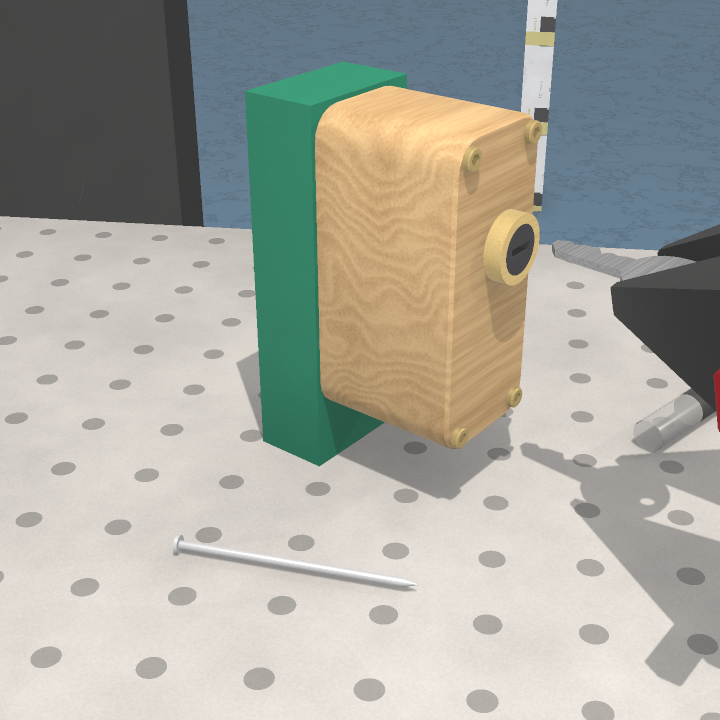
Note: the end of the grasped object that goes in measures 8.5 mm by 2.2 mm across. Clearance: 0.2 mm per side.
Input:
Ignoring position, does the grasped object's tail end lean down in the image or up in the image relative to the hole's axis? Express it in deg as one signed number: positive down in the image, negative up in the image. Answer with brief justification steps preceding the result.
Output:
Leading end at x=554, y=245
20 mm back along its center line: x=620, y=266
If it were straight, that would be at x=623, y=264
The difference has a component of 3.1 px down in the image
At about 3.99 px/mm, that's 3.1 / 3.99 = 0.8 mm
Its tail end leans asin(0.8 / 20) = 2° that way, so its leading end points up in the image
Answer: 2
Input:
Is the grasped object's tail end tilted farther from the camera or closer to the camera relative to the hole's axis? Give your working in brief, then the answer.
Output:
Leading end at x=554, y=245
20 mm back along its center line: x=620, y=266
If it were straight, that would be at x=623, y=264
The difference has a component of 2.4 px closer to the camera
At about 1.54 px/mm, that's 2.4 / 1.54 = 1.6 mm
Its tail end leans asin(1.6 / 20) = 5° that way, so its leading end points farther from the camera
Answer: Closer
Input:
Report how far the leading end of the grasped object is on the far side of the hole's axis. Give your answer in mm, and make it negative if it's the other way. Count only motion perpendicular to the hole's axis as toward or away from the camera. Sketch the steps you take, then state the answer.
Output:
Leading end at x=554, y=245, hole at x=520, y=249
Gap along the axis ≈ 11.2 mm
Pushed straight in, it lands at x=518, y=235
Its miss has a component of 6.0 px closer to the camera
Scale that way ≈ 1.73 px/mm
Offset = 6.0 / 1.73 = 3.5 mm
Answer: -3.5
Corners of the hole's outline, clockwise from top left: x=512, y=250, x=529, y=240, x=528, y=249, x=511, y=259
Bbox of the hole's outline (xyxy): [511, 240, 529, 259]
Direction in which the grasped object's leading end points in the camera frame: [-0.73, -0.33, 0.60]
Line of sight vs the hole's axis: 63°
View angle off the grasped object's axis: 60°
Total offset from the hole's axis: 5.0 mm
